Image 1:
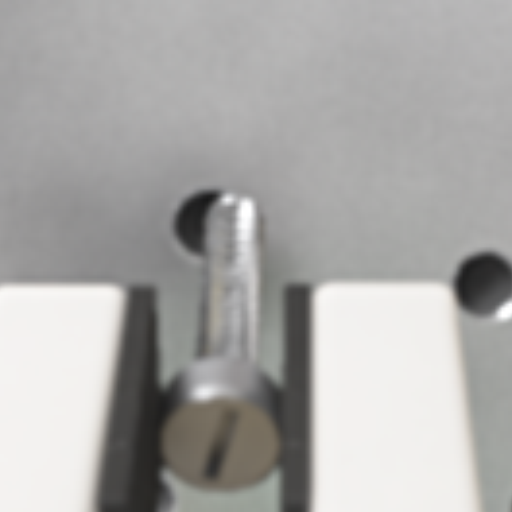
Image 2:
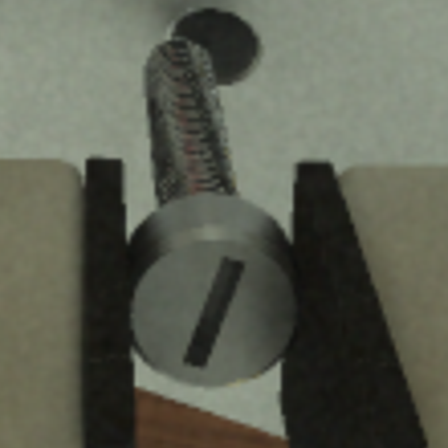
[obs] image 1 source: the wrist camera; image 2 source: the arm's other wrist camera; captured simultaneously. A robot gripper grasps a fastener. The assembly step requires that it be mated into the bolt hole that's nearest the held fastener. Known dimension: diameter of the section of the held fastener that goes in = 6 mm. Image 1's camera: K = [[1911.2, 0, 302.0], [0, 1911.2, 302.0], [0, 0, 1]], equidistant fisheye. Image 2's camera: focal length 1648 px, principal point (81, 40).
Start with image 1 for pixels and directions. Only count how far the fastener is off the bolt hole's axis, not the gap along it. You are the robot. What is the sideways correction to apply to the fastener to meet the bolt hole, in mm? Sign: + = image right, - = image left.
-3 mm
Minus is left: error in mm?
3 mm
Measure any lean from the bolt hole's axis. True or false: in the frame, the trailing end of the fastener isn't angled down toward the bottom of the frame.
False
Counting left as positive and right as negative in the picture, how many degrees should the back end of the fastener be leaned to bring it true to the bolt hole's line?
-10°
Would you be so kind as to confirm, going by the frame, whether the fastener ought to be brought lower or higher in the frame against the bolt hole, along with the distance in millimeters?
Lower, 1 mm
